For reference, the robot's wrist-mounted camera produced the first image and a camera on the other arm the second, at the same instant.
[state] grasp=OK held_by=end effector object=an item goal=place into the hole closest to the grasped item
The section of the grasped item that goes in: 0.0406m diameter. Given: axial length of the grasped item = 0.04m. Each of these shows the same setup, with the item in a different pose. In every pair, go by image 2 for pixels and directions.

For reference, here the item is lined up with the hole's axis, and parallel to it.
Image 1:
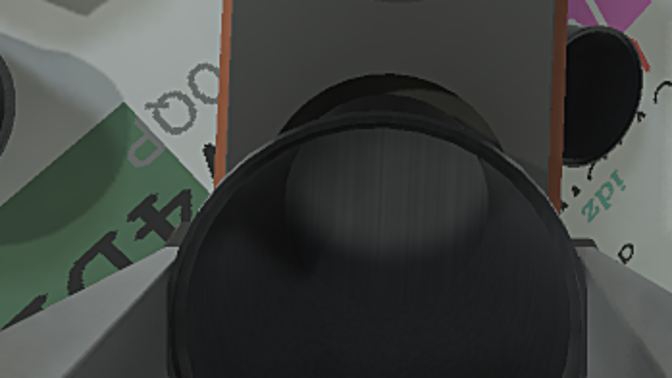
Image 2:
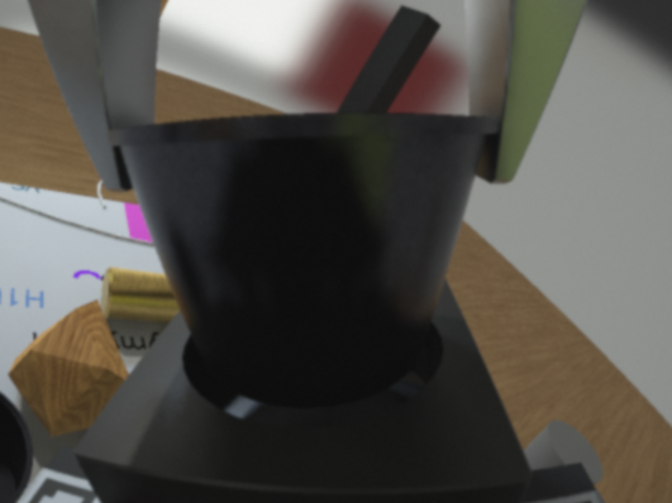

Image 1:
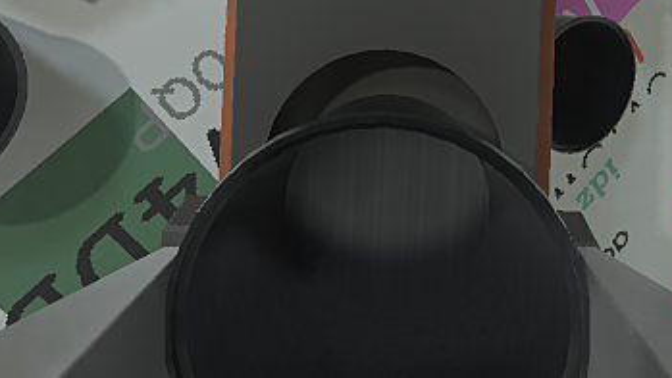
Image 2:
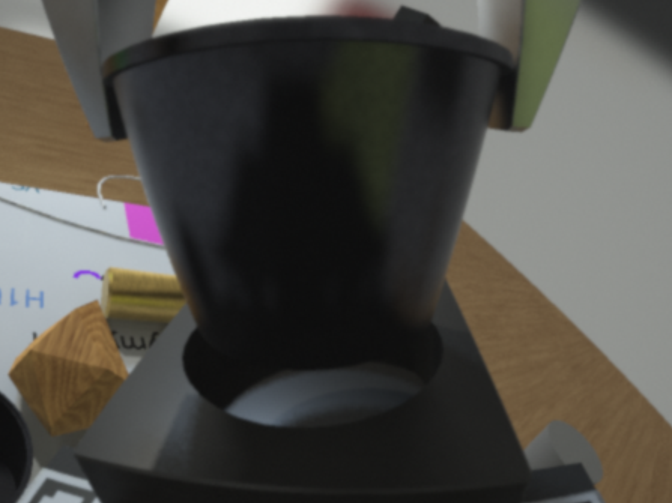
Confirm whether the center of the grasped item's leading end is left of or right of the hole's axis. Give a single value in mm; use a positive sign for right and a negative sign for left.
0.8

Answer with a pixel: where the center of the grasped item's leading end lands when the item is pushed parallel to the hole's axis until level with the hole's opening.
(316, 345)

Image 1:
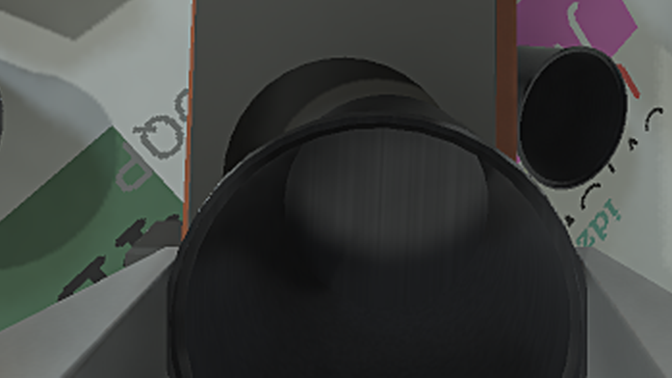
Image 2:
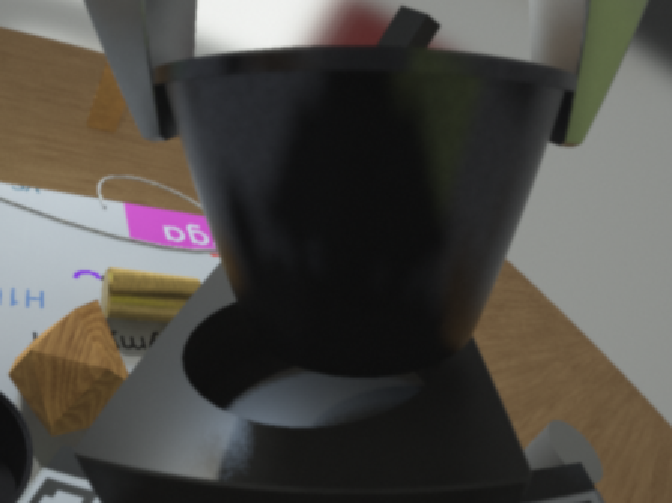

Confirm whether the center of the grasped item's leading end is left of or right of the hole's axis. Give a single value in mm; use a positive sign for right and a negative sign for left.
9.1

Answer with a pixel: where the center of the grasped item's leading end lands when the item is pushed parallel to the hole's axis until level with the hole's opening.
(361, 341)

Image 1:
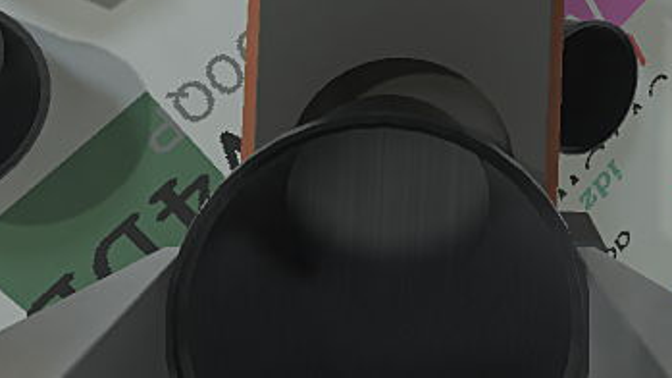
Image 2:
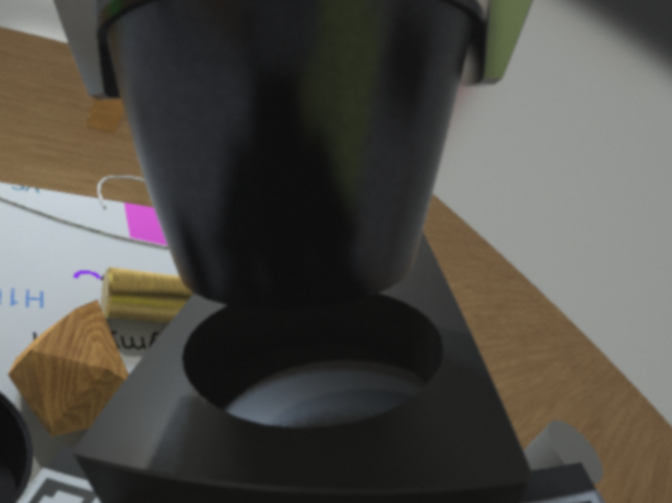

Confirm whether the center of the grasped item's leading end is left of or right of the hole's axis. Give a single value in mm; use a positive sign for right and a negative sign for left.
-2.0

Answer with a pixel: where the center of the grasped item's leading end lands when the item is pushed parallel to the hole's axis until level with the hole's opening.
(301, 335)

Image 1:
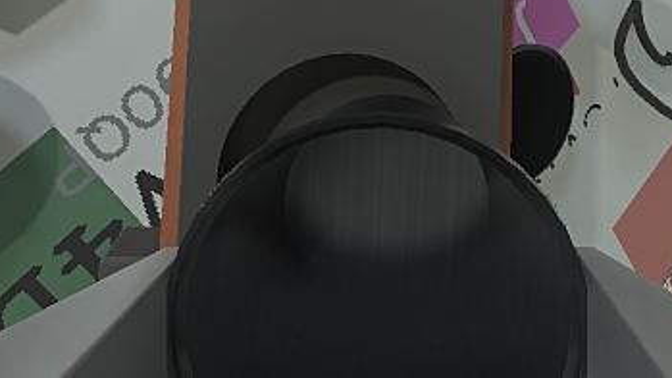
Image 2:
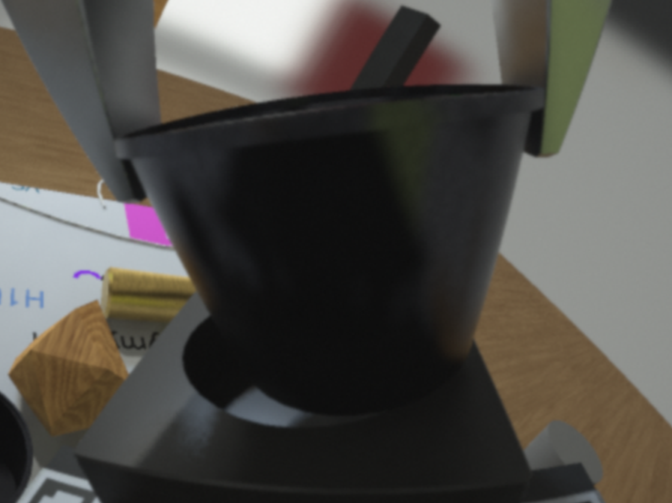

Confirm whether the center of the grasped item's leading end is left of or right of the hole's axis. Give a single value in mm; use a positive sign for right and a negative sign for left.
7.9

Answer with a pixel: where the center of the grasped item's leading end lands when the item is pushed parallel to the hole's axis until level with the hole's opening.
(355, 346)

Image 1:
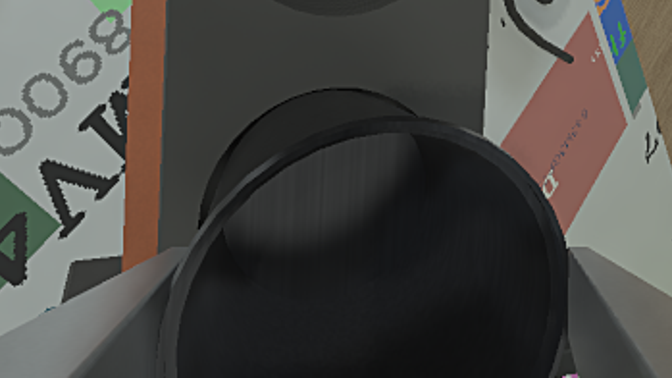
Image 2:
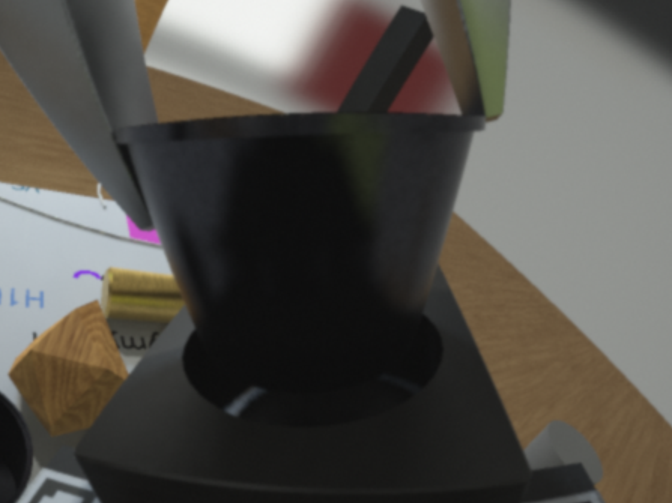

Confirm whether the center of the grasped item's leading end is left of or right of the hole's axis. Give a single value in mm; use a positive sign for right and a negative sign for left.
-0.4

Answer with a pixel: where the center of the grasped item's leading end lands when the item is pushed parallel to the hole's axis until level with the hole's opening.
(309, 328)
